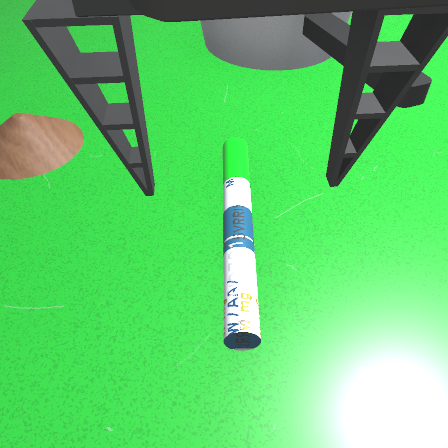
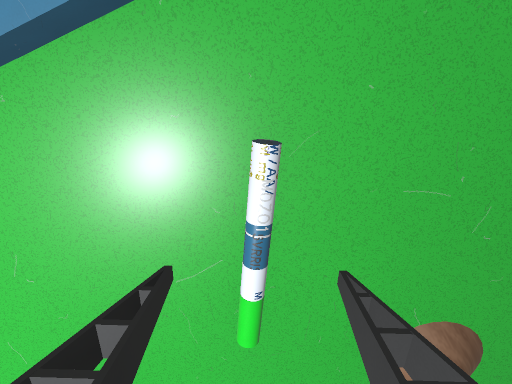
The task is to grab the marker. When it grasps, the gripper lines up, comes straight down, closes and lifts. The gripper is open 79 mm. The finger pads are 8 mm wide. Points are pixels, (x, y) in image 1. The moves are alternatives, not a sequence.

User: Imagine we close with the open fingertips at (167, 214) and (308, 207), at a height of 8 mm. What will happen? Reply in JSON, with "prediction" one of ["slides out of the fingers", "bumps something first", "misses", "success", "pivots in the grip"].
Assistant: {"prediction": "success"}

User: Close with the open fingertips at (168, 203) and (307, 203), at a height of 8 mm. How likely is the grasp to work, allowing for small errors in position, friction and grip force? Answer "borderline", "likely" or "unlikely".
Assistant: likely

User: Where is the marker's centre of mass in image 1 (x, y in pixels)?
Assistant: (237, 223)

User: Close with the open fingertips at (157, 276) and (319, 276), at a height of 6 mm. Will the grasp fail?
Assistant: No.

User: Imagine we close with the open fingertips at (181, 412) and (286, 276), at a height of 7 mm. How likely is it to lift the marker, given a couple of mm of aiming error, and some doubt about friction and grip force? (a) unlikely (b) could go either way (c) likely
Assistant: a

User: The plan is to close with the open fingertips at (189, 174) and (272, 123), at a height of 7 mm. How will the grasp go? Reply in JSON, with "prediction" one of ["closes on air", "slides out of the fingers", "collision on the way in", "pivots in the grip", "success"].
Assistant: {"prediction": "slides out of the fingers"}

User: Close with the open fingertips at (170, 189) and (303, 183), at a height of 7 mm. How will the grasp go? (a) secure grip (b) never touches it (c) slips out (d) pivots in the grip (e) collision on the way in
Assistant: a

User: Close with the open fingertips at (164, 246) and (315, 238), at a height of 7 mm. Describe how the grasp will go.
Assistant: It's held firmly, and lifts cleanly.

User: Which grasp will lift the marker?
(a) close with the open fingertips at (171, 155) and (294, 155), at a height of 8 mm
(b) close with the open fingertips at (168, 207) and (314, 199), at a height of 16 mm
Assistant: (a)
